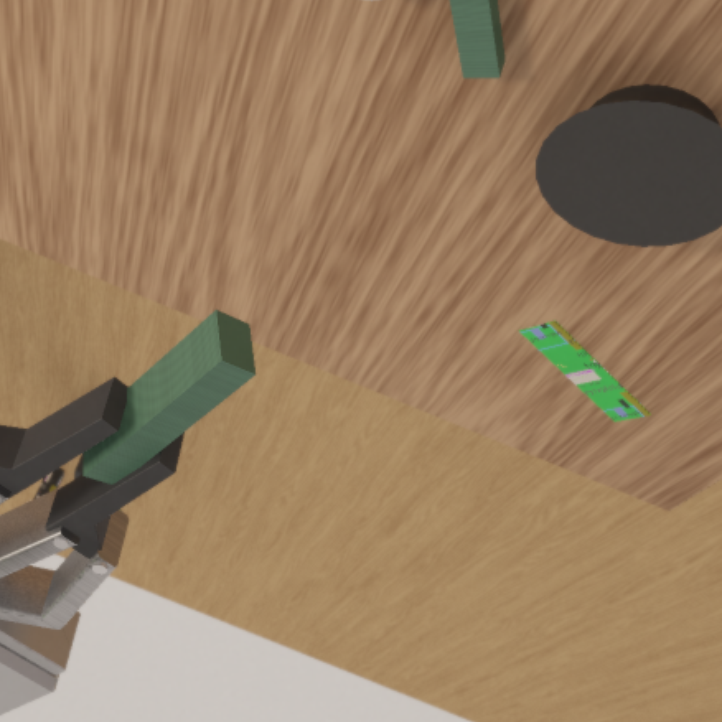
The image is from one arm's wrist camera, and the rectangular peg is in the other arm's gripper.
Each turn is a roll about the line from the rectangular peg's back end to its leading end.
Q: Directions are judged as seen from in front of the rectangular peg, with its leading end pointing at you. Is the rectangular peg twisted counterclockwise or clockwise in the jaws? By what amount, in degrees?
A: Counterclockwise, 16°
